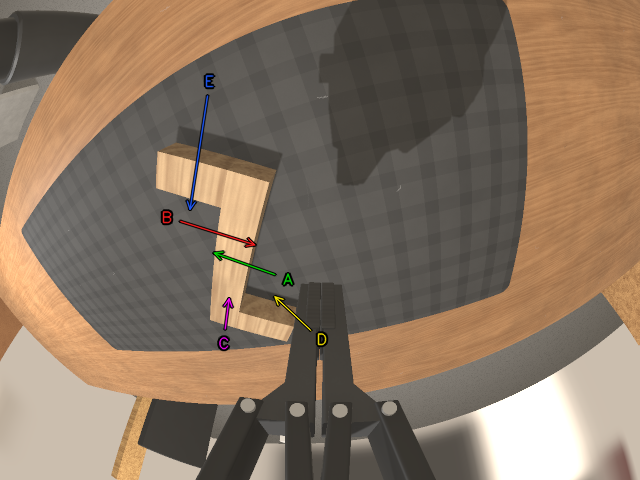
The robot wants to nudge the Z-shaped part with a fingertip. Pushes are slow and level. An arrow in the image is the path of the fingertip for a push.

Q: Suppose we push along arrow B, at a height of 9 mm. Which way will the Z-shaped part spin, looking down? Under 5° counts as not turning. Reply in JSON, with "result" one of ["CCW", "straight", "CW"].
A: {"result": "CW"}
